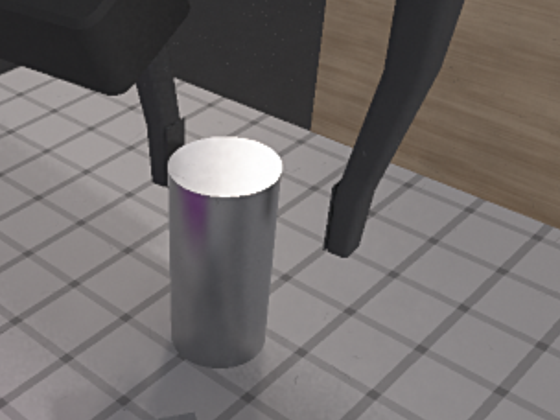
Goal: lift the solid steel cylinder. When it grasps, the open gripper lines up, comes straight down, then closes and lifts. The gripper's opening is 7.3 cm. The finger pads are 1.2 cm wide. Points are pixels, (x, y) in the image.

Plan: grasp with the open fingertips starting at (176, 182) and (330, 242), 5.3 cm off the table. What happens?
It slips out as the fingers close.
